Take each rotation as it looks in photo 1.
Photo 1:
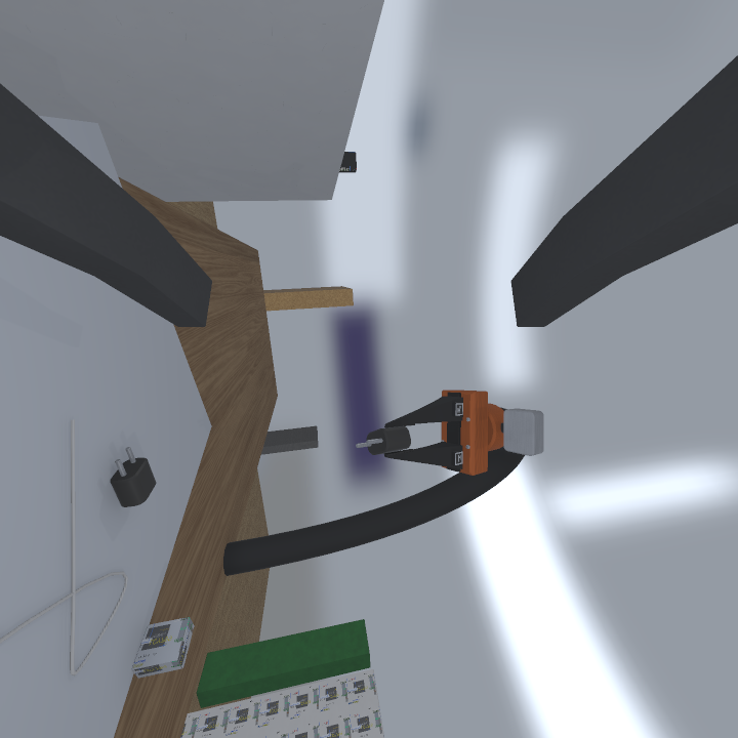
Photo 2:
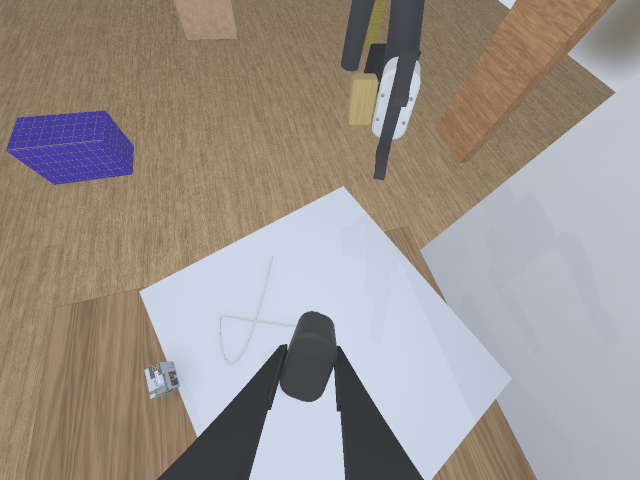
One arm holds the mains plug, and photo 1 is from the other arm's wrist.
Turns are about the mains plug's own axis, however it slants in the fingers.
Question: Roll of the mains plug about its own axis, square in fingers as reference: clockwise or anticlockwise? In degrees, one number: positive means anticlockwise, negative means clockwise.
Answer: 20.2
